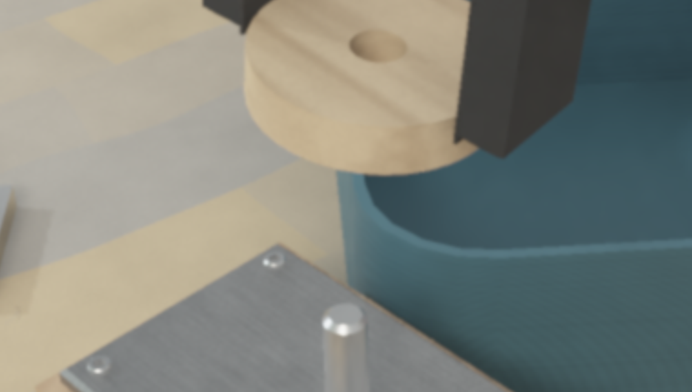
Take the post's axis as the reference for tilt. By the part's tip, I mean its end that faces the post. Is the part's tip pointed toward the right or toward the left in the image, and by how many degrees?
Toward the left, 4°
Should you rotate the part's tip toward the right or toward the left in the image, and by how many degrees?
Toward the right, 4°
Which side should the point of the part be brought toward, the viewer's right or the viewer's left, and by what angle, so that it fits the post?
The viewer's right, 4°
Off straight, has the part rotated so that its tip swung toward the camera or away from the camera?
Away from the camera
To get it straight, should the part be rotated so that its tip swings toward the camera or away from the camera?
Toward the camera
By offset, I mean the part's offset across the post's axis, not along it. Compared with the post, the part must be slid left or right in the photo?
Left
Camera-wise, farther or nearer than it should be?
Nearer
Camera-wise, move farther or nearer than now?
Farther
